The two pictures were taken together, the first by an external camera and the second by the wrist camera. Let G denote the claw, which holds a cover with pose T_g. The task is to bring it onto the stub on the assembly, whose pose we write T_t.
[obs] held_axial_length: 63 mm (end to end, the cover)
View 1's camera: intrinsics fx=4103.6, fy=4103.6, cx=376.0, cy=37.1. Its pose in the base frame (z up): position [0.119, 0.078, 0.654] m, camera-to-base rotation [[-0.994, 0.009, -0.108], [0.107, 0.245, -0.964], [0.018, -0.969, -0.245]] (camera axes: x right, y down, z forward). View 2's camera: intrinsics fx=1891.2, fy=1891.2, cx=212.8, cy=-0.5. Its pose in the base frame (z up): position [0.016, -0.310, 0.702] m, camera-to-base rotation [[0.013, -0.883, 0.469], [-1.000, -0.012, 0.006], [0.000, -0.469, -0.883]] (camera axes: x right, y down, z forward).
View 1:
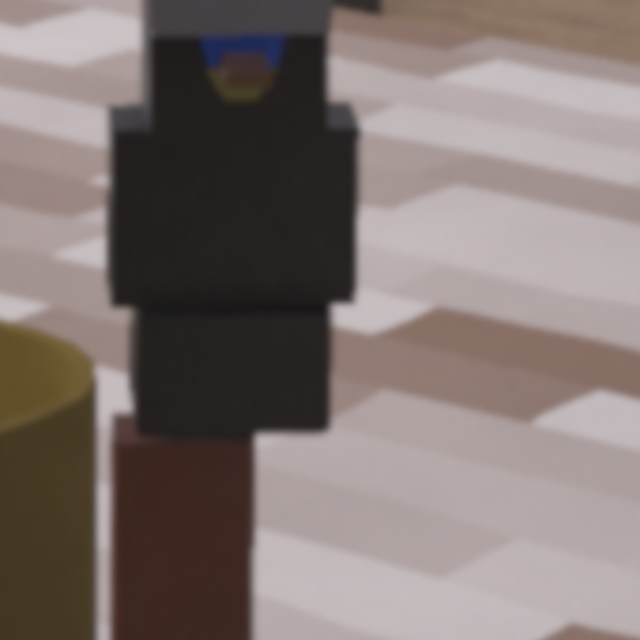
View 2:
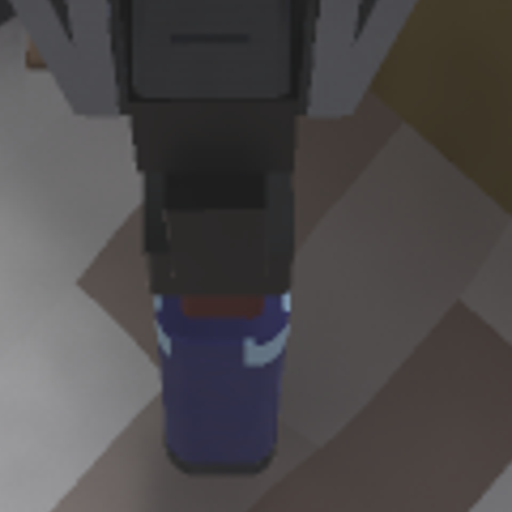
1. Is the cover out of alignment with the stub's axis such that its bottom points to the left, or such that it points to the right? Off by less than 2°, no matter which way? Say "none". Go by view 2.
none

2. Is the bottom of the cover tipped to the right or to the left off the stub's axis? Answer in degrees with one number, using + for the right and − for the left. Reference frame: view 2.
1

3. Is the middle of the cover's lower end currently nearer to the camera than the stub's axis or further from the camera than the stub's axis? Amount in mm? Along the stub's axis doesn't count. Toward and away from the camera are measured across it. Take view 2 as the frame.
4.5 mm nearer

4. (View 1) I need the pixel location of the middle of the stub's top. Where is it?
(182, 426)

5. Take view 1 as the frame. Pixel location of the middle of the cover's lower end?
(228, 410)

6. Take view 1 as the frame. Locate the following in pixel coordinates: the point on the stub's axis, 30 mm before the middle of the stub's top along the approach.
(184, 137)

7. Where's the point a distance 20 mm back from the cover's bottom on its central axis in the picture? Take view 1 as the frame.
(231, 219)

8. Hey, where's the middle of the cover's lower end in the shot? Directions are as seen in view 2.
(219, 208)

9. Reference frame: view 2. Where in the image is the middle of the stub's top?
(223, 175)

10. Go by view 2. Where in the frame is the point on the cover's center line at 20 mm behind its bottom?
(217, 131)

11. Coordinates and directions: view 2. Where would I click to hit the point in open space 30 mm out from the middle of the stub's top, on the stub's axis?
(225, 49)

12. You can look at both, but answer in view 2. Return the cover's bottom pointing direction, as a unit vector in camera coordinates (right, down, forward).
[0.02, 0.46, 0.89]

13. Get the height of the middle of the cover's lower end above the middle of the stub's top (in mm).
1.7

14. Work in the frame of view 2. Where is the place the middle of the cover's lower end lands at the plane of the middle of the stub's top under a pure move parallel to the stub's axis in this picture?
(219, 214)

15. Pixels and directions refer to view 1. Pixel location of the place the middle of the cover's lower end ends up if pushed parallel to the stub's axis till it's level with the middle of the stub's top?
(228, 427)
